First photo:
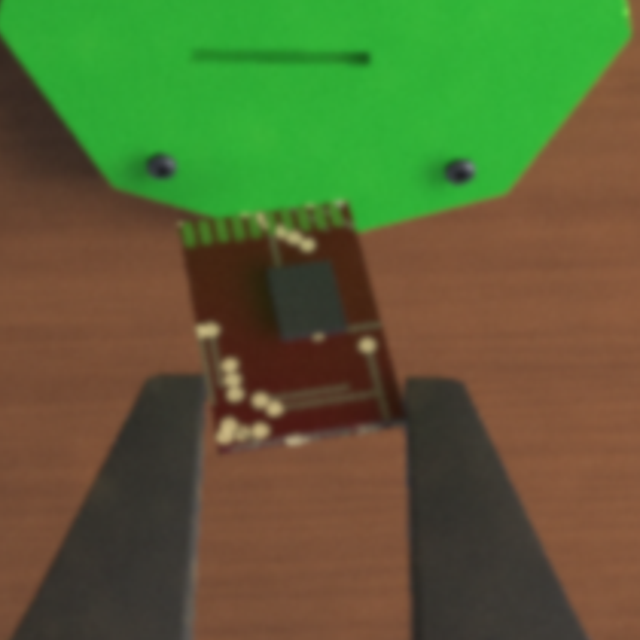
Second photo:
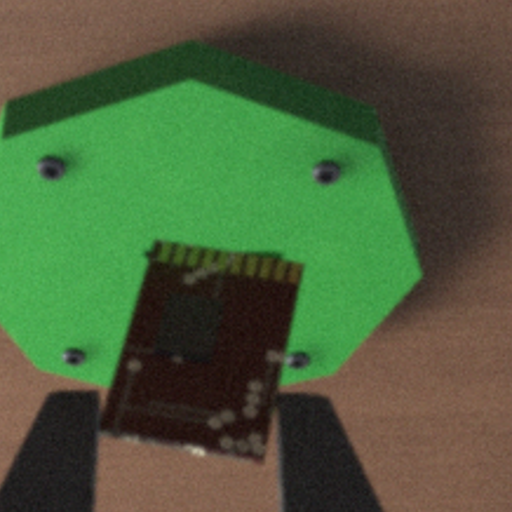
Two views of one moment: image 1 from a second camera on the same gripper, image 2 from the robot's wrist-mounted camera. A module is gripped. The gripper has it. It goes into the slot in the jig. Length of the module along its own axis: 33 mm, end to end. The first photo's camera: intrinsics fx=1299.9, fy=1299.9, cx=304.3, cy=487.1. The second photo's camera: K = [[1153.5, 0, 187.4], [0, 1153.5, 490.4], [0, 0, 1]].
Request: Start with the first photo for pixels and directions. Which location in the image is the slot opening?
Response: (279, 57)
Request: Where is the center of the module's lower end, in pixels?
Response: (263, 214)
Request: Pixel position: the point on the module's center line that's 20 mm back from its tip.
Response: (292, 344)
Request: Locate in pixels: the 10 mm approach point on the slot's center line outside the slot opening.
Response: (277, 117)
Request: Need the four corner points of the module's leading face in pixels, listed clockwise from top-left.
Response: (177, 221), (348, 198), (347, 207), (178, 230)
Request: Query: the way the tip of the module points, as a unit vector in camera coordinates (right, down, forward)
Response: [-0.18, -0.85, 0.50]
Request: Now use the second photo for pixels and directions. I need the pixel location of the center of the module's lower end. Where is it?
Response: (229, 253)
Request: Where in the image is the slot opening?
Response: (213, 255)
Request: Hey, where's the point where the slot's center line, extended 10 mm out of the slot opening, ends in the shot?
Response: (213, 305)
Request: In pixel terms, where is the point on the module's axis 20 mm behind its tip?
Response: (200, 366)
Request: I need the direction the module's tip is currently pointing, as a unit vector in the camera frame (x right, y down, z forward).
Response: [0.21, -0.84, 0.51]
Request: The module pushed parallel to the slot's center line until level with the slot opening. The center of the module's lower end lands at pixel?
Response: (228, 189)
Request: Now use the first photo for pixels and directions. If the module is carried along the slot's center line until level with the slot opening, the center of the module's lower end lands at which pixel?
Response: (266, 142)
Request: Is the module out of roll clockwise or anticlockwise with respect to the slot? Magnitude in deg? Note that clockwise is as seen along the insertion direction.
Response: 0°
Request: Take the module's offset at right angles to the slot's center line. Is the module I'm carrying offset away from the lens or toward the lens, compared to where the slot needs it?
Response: It's offset away from the lens.
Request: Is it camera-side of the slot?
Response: No.
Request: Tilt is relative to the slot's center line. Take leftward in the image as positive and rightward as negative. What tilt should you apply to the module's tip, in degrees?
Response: -11°
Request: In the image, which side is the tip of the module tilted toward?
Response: Left
